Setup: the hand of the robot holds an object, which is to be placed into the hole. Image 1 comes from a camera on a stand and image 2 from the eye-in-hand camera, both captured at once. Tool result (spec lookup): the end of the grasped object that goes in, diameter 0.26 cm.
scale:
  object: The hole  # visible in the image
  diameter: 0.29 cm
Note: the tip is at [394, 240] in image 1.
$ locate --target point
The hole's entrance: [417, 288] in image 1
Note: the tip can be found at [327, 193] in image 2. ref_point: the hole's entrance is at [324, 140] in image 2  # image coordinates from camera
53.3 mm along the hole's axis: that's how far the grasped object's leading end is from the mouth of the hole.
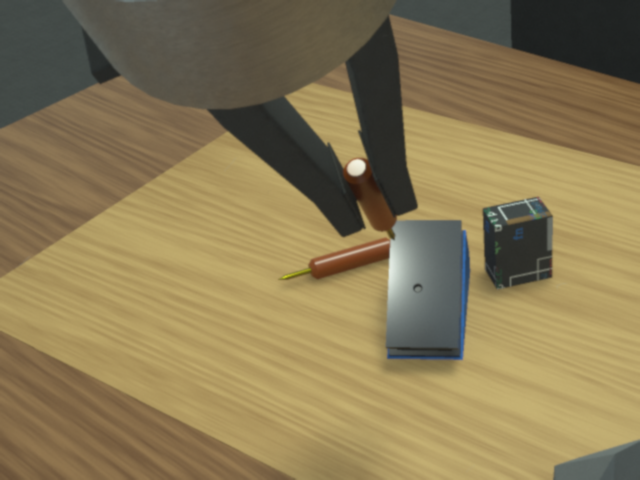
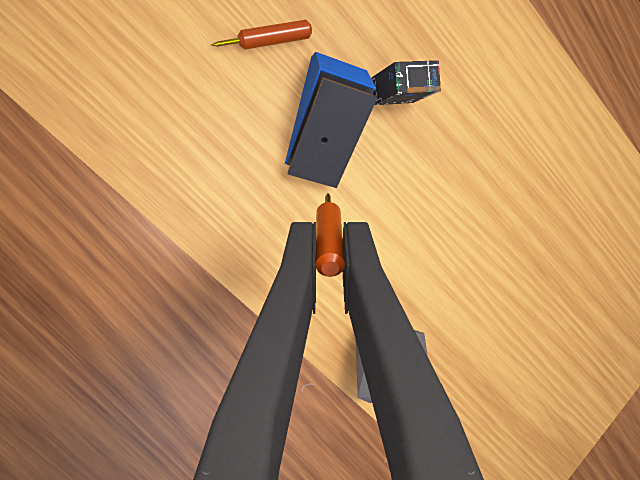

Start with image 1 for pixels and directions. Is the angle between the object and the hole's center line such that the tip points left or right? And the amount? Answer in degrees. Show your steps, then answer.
Tip at [394, 240]
50 mm back along its center line: [361, 176]
If it were straight, that would be at [377, 183]
The difference has a component of 13.4 px left
At about 3.0 px/mm, that's 13.4 / 3.0 = 4.5 mm
Its rear end leans asin(4.5 / 50) = 5° that way, so its tip points right
So: Right, 5°
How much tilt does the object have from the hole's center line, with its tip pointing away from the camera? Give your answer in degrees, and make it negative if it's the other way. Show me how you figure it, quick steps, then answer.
If it were straight, the object would be seen about 23° from end-on
It's seen about 29° from end-on
Its rear end leans 29 - 23 = 6° away from the camera, so its tip points toward the camera
So: -6
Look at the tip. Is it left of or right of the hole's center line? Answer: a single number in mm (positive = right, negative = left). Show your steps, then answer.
Tip at [394, 240], hole at [417, 288]
Gap along the axis ≈ 53.3 mm
Pushed straight in, it lands at [409, 288]
Its miss has a component of 8.4 px left
Scale that way ≈ 2.44 px/mm
Offset = 8.4 / 2.44 = 3.4 mm
So: -3.4
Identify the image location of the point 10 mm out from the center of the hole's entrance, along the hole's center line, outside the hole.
[415, 279]
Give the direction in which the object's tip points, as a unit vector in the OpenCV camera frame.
[0.28, 0.42, 0.86]
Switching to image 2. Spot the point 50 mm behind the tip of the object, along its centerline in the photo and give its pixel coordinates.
[329, 258]
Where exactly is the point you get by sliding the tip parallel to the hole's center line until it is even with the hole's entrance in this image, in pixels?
[318, 139]
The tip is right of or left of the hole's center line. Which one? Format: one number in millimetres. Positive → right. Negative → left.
-3.2
